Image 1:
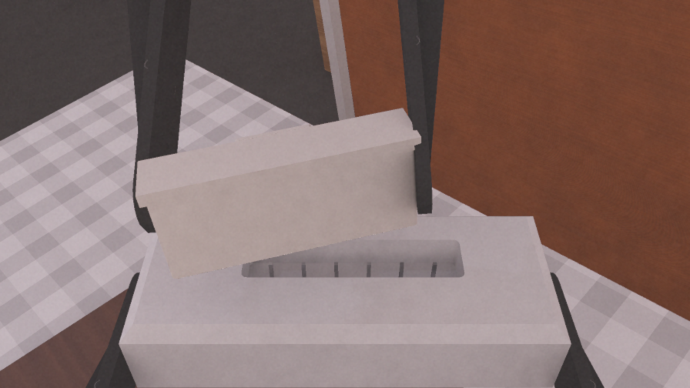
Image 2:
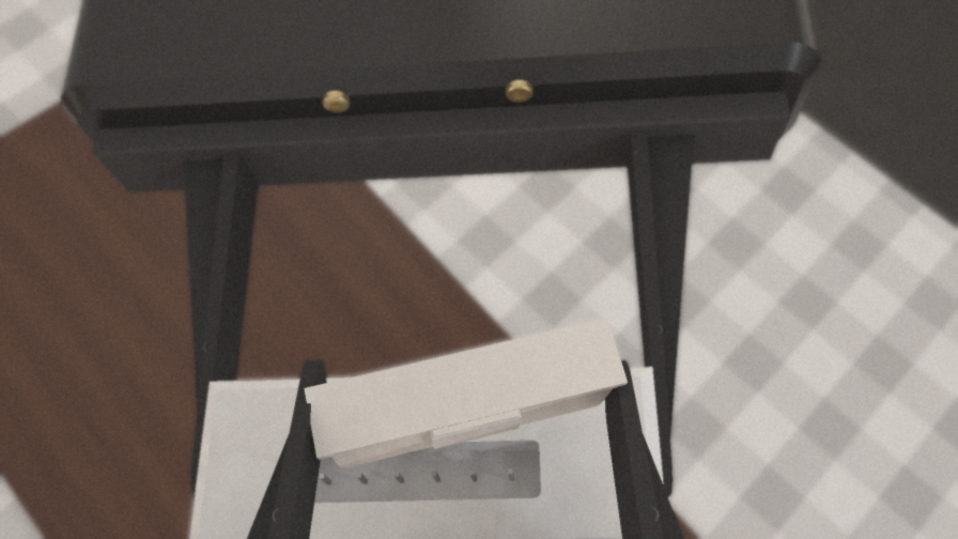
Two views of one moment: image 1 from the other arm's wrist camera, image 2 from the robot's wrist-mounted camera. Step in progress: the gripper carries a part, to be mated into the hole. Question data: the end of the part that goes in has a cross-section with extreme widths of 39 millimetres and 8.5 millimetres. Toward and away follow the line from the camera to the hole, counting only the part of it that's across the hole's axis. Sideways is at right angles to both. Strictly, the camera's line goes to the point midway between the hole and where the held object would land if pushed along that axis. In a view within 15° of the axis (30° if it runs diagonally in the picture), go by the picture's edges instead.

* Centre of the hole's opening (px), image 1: (352, 258)
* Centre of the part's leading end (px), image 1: (294, 235)
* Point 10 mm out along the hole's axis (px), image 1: (353, 219)
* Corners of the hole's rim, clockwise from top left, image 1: (246, 239), (458, 239), (465, 277), (240, 277)
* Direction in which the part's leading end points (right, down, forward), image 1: [0.10, 0.80, 0.60]
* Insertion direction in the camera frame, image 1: [0.00, 0.73, 0.69]
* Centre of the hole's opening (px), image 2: (413, 471)
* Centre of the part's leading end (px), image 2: (466, 408)
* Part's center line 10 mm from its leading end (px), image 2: (466, 395)
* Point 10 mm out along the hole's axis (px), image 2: (403, 456)
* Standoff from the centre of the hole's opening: 12.5 mm
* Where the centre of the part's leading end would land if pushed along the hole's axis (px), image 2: (474, 431)
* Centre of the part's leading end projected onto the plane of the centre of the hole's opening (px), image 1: (298, 284)
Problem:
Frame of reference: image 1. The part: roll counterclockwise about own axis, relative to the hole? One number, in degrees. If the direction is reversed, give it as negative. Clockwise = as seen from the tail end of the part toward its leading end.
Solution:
13
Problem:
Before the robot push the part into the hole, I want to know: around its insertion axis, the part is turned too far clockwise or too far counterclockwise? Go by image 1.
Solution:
Too far counterclockwise
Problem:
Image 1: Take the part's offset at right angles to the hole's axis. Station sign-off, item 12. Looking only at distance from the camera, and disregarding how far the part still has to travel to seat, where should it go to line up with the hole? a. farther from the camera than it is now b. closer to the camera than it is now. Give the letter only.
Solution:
a
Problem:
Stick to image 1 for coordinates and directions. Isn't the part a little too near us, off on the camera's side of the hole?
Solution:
Yes
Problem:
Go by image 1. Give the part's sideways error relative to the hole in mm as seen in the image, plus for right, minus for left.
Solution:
-9.8 mm
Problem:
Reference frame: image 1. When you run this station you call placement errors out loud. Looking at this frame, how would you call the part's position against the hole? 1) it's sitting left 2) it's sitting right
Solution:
1
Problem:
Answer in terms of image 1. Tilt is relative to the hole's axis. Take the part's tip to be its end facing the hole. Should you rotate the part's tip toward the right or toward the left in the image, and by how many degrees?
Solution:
Toward the left, 5°
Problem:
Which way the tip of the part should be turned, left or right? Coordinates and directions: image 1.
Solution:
It should be turned to the left.
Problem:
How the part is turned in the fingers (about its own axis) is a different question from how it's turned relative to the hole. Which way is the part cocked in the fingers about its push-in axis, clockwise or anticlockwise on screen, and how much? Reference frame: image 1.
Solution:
anticlockwise, 14°
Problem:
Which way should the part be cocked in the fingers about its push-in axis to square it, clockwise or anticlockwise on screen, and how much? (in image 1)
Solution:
clockwise, 14°
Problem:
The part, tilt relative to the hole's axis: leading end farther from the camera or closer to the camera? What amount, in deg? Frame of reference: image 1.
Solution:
7° closer
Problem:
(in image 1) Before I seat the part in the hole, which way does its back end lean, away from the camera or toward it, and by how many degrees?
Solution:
Away from the camera, by 7 degrees.
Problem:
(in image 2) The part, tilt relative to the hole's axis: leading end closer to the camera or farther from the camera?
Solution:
Farther
